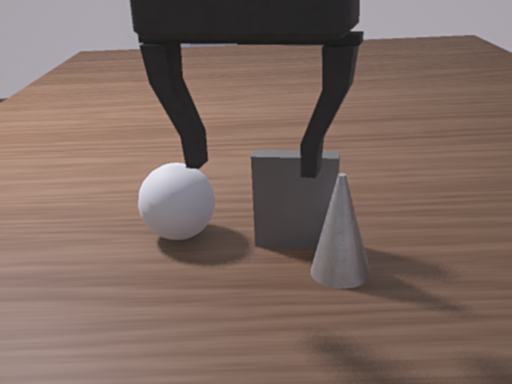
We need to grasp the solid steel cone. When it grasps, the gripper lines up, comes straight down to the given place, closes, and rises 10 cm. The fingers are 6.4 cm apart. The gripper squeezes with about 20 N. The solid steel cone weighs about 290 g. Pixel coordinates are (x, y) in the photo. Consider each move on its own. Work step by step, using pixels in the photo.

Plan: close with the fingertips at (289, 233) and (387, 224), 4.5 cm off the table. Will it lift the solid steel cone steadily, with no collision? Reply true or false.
Way in: clear.
Between the pads: nothing. They close 0.4 cm to the side of it.
Answer: false

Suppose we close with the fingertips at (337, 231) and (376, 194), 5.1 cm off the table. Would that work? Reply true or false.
Way in: clear.
The fingers overlap it by 1.1 cm from their tips.
They meet a corner or a slope.
That's too steep for friction to hold.
Answer: false

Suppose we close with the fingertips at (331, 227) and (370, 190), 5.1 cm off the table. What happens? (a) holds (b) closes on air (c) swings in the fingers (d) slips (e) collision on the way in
Way in: clear.
The fingers overlap it by 2.2 cm from their tips.
Width at the pads: 1.5 cm
Once gripped, the pads press on it about 15° from head-on.
Weight: about 290 g
Center of mass: (341, 246), 0.3 cm horizontally from the middle of where it's gripped
The pads can hold that.
Answer: a
